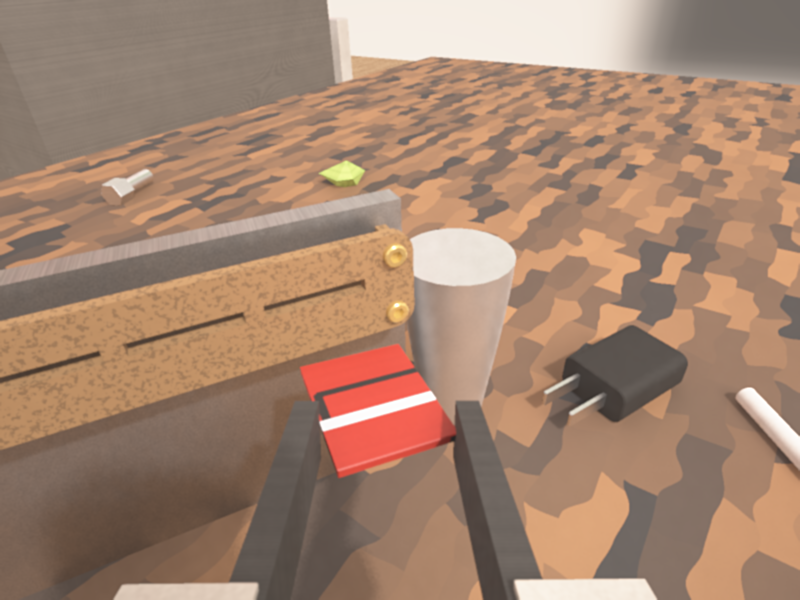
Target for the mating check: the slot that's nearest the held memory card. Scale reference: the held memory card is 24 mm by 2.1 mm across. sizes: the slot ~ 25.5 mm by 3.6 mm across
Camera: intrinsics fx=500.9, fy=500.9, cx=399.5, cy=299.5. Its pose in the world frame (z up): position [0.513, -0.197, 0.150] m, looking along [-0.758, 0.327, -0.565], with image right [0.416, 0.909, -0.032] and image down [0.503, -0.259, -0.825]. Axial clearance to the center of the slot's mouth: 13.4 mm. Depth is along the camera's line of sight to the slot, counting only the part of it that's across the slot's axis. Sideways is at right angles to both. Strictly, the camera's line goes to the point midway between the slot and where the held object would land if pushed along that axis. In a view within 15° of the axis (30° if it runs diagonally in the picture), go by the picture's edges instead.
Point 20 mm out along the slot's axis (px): (345, 344)
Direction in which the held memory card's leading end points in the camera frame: [-0.37, -0.46, 0.81]
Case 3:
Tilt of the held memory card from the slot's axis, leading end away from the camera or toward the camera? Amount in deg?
Away, 4 deg
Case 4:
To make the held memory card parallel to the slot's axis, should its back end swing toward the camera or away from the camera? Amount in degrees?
Away, 4 deg
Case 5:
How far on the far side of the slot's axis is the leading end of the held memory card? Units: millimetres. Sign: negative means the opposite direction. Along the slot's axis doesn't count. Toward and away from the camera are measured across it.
10
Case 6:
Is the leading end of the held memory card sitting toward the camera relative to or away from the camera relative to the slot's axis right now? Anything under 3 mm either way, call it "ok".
Away
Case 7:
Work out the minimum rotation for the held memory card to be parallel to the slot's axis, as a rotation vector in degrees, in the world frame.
[0, 3, 3]
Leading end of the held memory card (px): (350, 358)
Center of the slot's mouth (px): (316, 298)
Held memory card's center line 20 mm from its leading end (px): (379, 413)
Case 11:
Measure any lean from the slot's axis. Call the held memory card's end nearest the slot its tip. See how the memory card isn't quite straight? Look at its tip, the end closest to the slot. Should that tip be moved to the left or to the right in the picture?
Left
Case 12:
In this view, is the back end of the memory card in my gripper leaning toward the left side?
Yes
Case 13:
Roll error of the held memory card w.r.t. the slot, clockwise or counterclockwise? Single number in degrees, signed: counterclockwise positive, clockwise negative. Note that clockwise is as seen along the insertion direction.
-3
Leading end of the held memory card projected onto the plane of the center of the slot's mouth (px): (332, 327)
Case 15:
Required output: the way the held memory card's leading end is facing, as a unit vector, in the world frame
[-1.00, 0.05, -0.06]
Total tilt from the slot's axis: 5 deg
